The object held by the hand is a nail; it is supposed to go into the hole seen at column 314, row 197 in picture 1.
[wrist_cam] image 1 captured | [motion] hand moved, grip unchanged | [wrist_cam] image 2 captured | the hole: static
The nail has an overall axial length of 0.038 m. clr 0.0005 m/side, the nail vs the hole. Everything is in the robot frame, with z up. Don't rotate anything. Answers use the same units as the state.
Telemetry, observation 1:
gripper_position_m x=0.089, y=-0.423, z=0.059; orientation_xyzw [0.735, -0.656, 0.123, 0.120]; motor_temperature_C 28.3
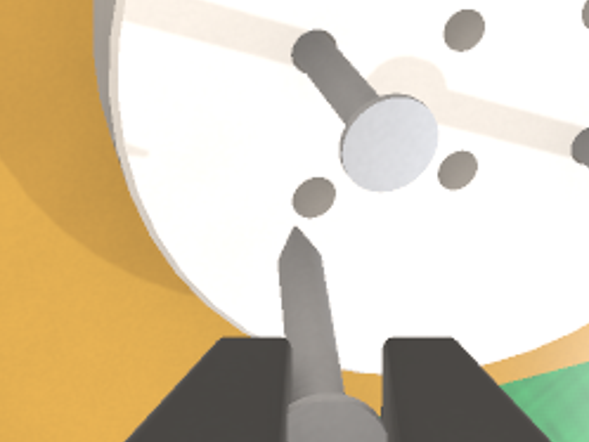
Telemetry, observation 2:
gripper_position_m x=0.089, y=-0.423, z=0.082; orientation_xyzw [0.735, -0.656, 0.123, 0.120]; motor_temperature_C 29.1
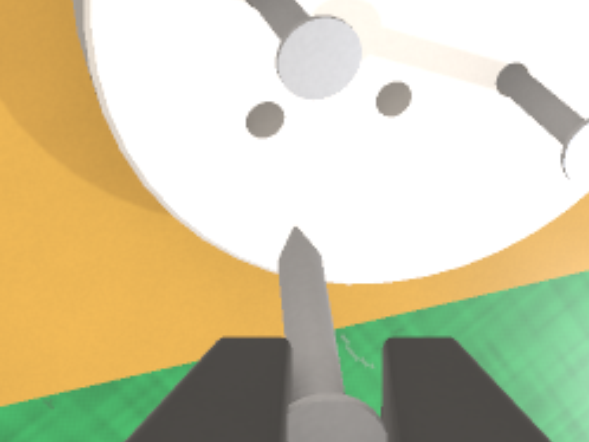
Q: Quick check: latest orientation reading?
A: [0.735, -0.656, 0.123, 0.120]

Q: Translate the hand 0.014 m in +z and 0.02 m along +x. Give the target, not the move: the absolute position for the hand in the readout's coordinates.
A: x=0.109, y=-0.423, z=0.096
